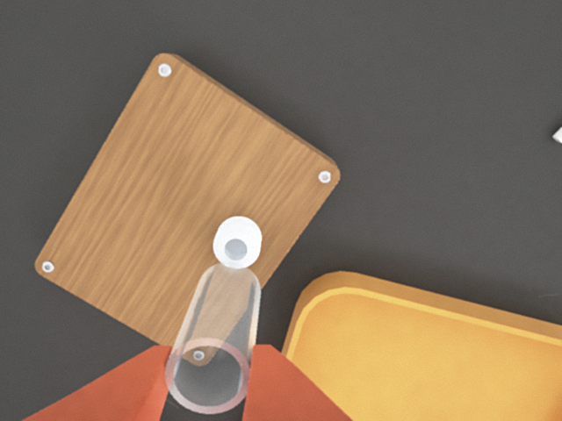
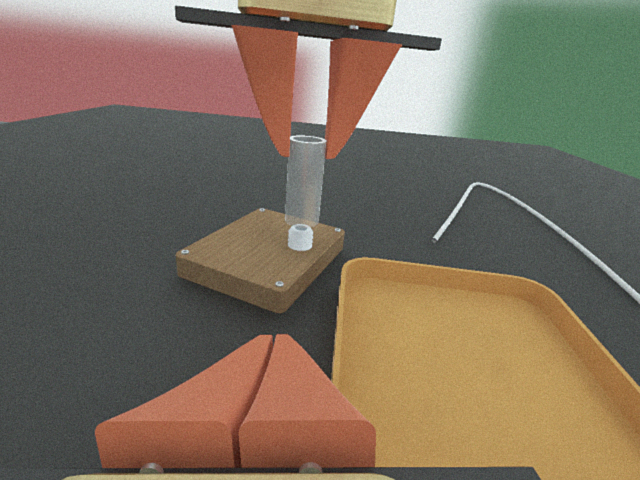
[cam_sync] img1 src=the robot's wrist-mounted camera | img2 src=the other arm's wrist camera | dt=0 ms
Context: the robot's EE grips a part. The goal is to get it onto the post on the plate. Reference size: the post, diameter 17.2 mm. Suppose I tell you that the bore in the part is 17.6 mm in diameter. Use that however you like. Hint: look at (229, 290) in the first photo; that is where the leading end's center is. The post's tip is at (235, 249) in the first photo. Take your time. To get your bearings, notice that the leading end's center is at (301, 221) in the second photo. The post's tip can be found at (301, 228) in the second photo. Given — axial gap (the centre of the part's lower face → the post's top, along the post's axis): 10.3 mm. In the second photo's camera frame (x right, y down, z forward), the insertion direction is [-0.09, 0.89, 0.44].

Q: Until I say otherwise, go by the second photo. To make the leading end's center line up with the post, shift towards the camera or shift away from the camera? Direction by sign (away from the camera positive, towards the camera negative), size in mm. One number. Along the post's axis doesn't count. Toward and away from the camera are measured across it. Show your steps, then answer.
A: The second photo: leading end at (301, 221), post at (301, 228)
The first photo: leading end at (229, 290), post at (235, 249)
Let g be the gap along the axis, d the offset away from the second photo's camera, and s the offset to the right in the second photo
s ≈ 0.1 mm
In the second photo it looks 4.5 mm out along the axis: 0.91 g + 0.41 d = 4.5
In the first photo it looks 14.5 mm out along the axis: 0.35 g - 0.93 d - 0.11 s = 14.5
Solving: g = 10.2 mm, d = -11.7 mm
Final answer: 11.7
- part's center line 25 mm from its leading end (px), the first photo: (220, 325)
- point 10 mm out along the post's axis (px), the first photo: (233, 259)
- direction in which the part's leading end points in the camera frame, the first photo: [0.01, -0.26, 0.97]
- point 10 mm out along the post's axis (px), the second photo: (302, 214)
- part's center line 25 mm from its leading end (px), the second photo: (304, 183)
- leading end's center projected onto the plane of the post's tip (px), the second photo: (300, 235)
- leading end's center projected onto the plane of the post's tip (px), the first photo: (232, 279)
